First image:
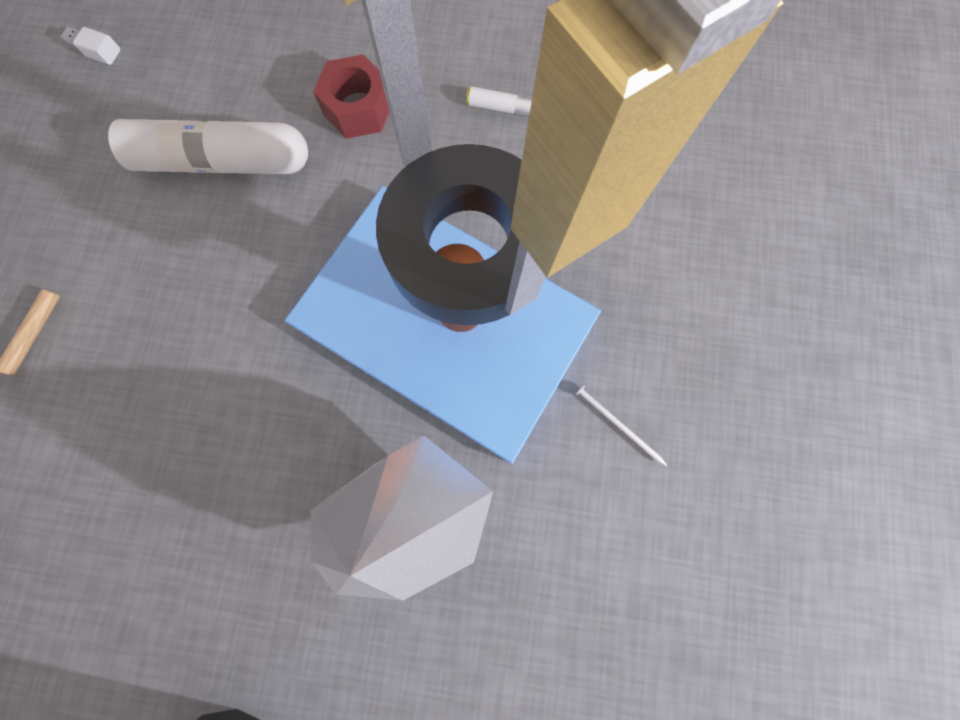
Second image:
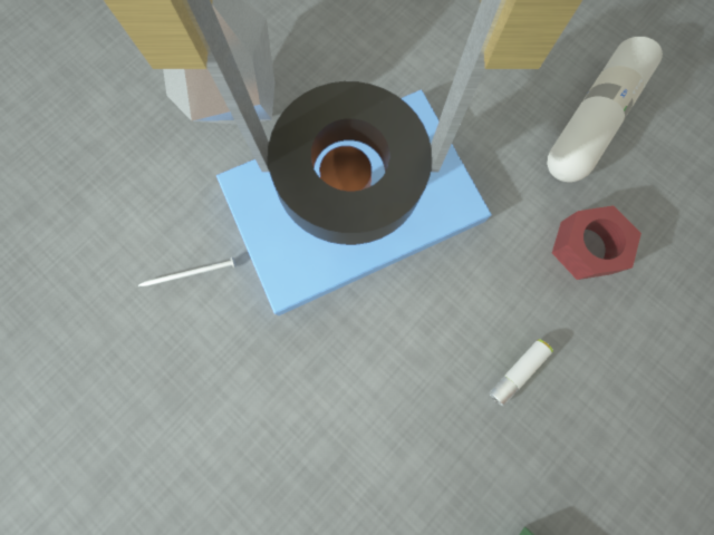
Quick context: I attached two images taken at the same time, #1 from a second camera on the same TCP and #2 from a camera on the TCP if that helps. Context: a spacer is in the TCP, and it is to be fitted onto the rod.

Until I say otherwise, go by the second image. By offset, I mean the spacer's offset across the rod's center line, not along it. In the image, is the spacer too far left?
No
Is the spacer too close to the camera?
Yes.
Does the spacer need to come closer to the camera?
No.
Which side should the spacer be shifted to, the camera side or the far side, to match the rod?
The far side, 8 mm.
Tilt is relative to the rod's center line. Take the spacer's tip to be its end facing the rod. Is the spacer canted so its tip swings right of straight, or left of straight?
Left
